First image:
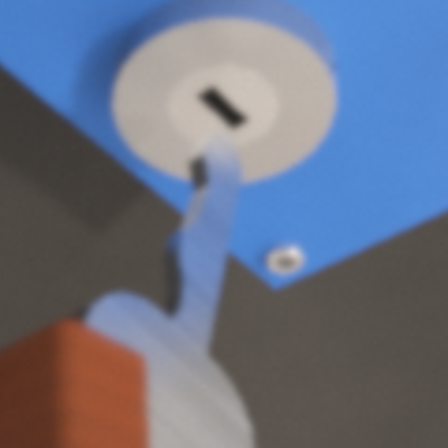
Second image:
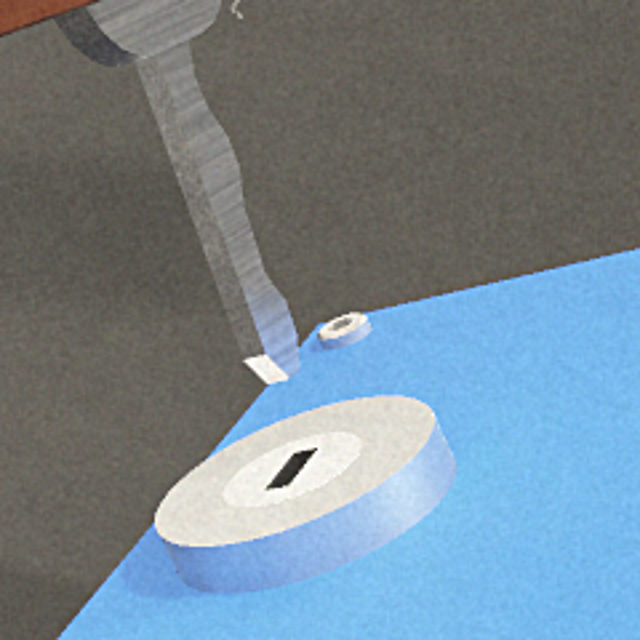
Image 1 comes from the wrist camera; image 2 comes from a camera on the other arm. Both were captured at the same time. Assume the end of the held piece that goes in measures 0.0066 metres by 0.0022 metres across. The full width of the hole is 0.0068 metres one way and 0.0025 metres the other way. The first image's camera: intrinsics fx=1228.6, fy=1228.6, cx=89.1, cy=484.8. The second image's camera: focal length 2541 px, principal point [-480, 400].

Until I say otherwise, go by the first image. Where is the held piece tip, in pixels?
[220, 139]

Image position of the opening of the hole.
[222, 108]

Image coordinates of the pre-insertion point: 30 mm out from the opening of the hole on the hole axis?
[214, 321]

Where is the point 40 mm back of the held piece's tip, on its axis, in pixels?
[159, 421]

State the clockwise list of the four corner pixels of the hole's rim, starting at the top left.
[195, 95], [212, 85], [249, 120], [232, 129]

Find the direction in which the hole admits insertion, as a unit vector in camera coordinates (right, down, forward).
[0.08, -0.88, 0.47]

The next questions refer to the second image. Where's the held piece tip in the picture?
[283, 377]

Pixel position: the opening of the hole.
[291, 469]

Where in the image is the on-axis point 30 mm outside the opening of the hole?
[148, 166]

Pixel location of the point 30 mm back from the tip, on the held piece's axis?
[165, 52]

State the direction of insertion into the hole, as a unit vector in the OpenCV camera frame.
[0.47, 0.86, 0.20]

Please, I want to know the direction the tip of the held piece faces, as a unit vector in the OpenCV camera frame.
[0.36, 0.93, 0.09]

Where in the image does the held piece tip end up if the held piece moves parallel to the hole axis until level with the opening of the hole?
[319, 453]

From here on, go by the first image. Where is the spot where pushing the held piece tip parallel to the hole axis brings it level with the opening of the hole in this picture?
[222, 88]

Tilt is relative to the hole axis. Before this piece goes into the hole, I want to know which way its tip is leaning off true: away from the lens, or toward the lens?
Away from the lens

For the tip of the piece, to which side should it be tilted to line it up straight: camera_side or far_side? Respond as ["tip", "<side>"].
["tip", "camera_side"]

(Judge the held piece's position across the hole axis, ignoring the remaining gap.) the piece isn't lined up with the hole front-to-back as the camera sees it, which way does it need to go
back, away from the camera

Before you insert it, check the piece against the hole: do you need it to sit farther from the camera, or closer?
Farther

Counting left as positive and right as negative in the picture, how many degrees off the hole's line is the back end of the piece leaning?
6°

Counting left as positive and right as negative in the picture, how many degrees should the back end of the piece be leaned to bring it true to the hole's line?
-6°
